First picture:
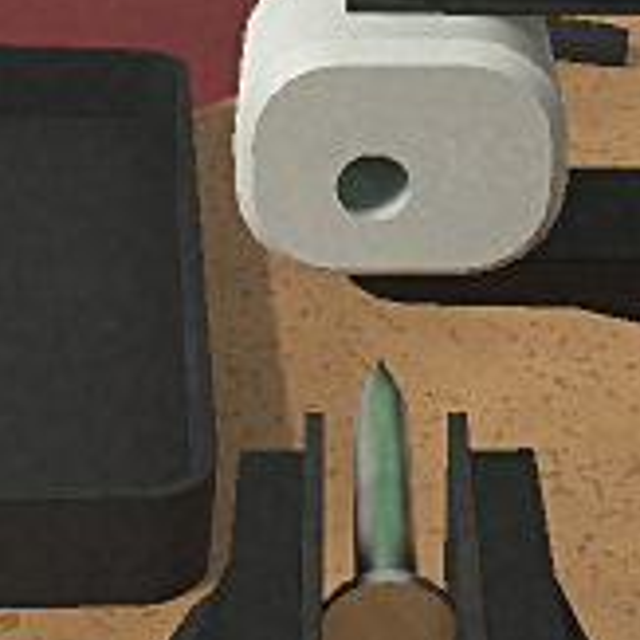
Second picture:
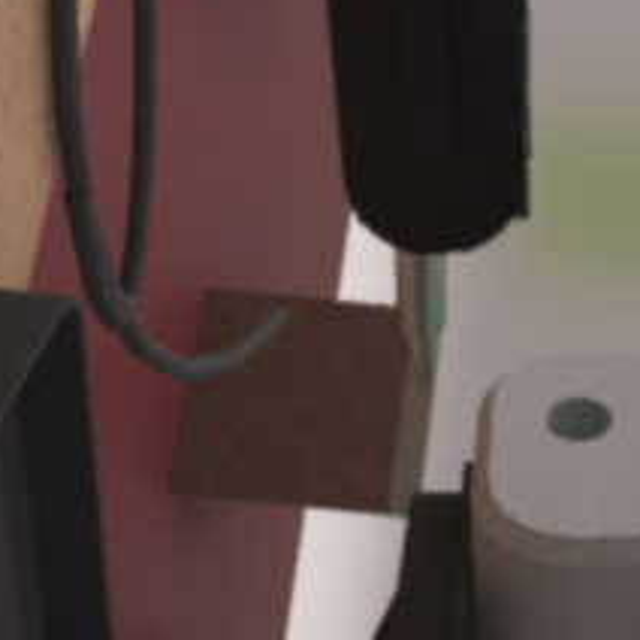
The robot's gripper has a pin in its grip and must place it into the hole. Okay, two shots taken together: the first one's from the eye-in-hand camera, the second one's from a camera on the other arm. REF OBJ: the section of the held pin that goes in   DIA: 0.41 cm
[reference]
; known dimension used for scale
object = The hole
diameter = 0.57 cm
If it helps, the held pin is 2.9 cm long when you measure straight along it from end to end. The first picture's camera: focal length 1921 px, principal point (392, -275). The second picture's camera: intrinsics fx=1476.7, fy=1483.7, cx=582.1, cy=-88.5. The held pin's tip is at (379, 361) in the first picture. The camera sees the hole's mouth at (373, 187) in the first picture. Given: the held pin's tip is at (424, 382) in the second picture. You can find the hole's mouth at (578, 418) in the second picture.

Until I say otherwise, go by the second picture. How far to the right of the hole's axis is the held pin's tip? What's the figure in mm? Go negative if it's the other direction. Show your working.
Tip at (424, 382), hole at (578, 418)
Gap along the axis ≈ 4.1 mm
Pushed straight in, it lands at (426, 424)
Its miss has a component of 152.4 px left
Scale that way ≈ 12.13 px/mm
Offset = 152.4 / 12.13 = 12.6 mm
So: -12.6
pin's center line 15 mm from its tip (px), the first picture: (383, 493)
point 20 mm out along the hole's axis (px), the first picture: (378, 343)
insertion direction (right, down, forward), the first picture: [-0.03, -0.29, 0.96]
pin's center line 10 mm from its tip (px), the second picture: (420, 274)
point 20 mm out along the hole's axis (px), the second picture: (578, 204)
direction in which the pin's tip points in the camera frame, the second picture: [0.00, 0.95, 0.32]
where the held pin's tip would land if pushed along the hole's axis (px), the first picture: (378, 330)
